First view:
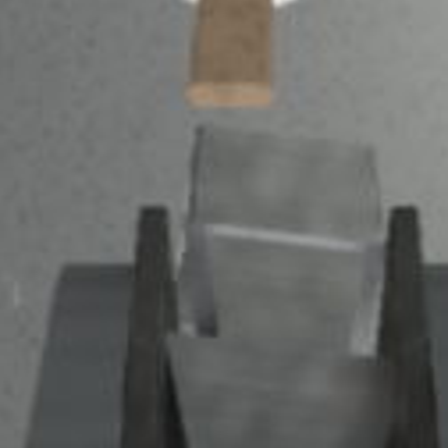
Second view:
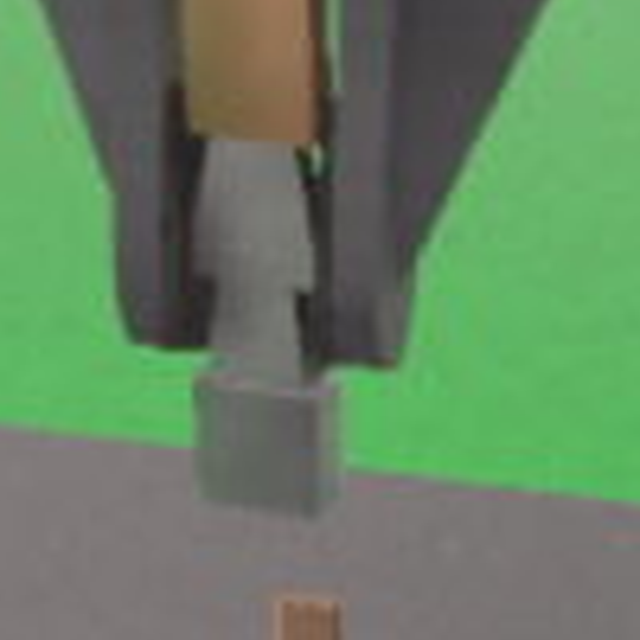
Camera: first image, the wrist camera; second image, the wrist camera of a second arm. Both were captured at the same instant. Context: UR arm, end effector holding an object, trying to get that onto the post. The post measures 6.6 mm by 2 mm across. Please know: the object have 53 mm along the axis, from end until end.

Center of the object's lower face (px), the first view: [278, 181]
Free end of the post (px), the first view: [230, 95]
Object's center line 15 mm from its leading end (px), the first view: [278, 310]
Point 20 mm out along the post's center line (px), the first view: [221, 244]
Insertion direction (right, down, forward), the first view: [0.00, -0.55, 0.83]
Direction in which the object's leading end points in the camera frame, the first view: [0.00, -0.55, 0.83]
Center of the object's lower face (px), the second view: [271, 495]
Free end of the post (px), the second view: [307, 600]
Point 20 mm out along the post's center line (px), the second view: [303, 411]
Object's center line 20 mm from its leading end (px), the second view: [265, 297]
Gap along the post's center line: 10 mm
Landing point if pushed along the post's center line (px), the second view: [274, 591]
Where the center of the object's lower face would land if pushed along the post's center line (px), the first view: [278, 108]
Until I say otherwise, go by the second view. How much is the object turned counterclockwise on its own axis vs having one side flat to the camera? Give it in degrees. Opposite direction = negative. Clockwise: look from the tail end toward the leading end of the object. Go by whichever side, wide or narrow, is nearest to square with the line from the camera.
-23
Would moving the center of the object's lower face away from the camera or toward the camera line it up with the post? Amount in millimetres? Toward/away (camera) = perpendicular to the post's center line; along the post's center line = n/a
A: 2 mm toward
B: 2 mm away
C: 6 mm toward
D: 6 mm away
A
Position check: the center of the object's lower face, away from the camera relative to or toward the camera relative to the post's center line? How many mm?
2 mm away
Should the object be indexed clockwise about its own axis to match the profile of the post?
No
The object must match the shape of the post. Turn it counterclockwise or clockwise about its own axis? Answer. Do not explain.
Counterclockwise
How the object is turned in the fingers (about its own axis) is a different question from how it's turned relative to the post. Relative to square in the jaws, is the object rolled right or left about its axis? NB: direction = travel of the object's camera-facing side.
Left
